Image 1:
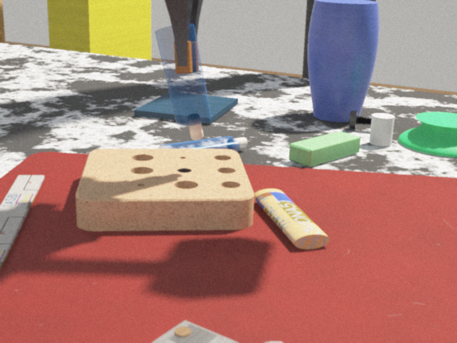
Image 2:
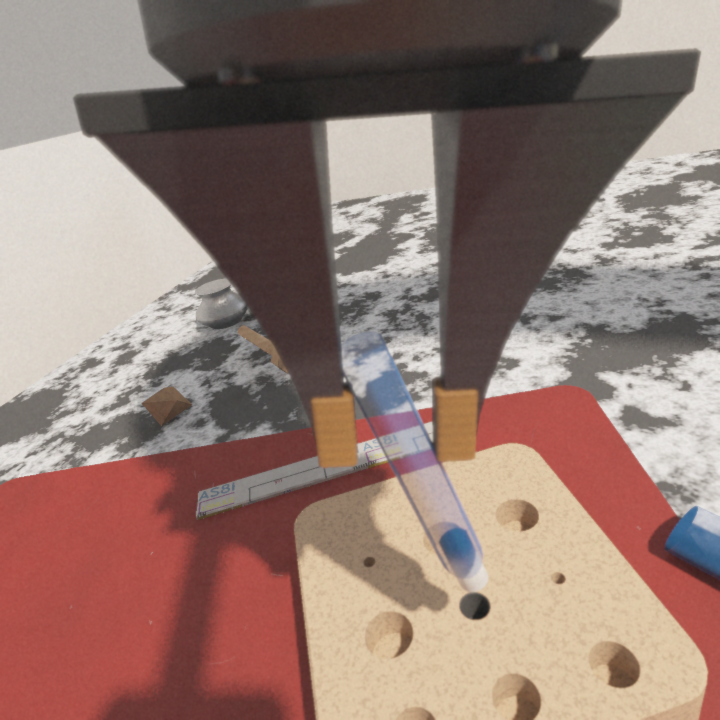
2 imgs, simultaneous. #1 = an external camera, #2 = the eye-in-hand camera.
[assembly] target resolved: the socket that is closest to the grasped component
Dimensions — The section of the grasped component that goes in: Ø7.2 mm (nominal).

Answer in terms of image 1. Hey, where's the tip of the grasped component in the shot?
(197, 137)
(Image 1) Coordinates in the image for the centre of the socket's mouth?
(184, 170)
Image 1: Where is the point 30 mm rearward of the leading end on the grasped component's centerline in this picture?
(187, 89)
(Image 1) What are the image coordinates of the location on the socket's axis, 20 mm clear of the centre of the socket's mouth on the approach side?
(184, 137)
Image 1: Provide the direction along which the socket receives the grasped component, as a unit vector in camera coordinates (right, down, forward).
[-0.03, 0.95, 0.32]
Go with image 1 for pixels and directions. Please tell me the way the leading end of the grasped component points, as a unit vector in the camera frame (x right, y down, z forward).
[0.16, 0.84, 0.51]
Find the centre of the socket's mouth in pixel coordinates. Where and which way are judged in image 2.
(474, 605)
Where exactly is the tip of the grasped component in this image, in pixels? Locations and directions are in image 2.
(474, 580)
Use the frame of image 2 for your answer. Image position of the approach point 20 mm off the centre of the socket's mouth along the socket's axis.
(467, 557)
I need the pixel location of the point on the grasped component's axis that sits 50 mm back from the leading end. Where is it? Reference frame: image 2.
(388, 408)
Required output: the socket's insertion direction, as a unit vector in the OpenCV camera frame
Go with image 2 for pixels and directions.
[0.21, 0.85, 0.49]
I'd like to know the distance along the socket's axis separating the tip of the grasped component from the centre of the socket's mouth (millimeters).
20.4 mm
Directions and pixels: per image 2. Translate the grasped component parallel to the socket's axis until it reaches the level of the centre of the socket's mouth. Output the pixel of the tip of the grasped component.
(481, 630)
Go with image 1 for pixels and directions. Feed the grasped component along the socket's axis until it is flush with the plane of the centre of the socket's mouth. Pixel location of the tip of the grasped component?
(196, 170)
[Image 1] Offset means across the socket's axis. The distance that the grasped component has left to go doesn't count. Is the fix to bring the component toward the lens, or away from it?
Away from the lens, 0.6 mm.
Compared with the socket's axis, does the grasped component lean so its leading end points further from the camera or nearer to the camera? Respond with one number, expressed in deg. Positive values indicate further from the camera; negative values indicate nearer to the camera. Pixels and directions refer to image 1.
+12
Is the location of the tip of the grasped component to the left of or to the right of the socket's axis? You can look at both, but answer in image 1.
Right
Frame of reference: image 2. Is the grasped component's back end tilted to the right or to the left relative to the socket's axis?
Left
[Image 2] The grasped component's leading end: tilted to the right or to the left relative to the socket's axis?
Right
